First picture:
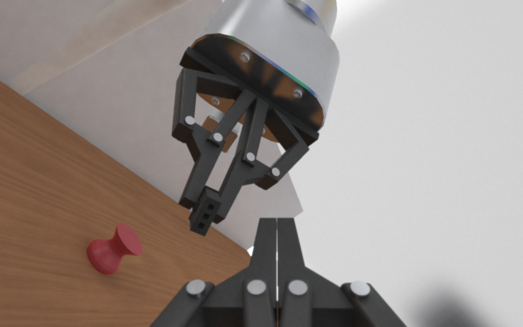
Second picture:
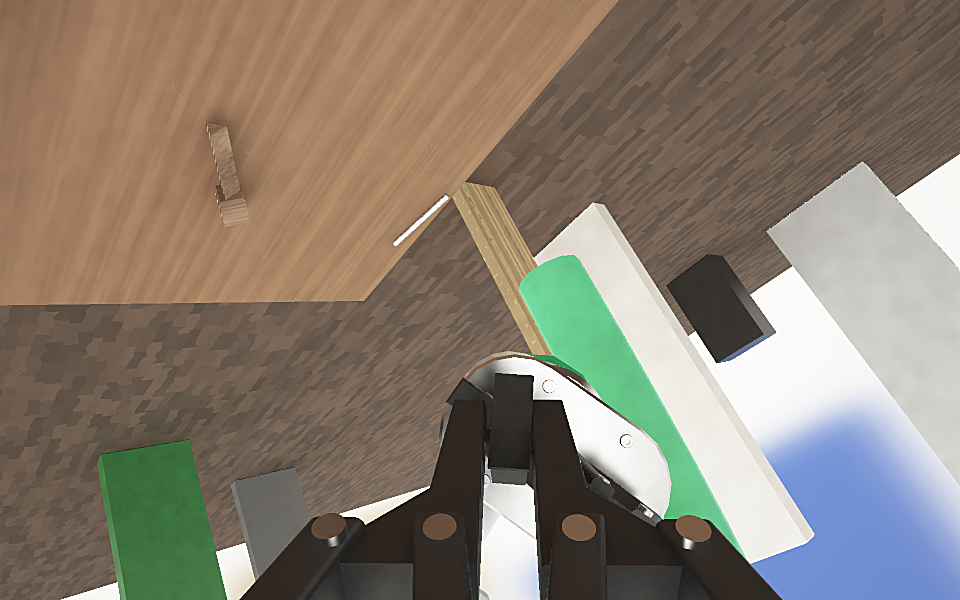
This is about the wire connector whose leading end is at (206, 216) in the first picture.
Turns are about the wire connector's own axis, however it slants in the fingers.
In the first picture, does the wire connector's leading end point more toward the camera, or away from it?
toward
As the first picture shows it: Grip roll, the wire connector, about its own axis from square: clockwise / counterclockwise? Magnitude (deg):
4 degrees counterclockwise
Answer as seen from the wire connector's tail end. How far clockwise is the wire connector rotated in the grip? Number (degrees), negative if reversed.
4
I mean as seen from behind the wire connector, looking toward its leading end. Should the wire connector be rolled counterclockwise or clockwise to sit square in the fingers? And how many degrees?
4 degrees counterclockwise
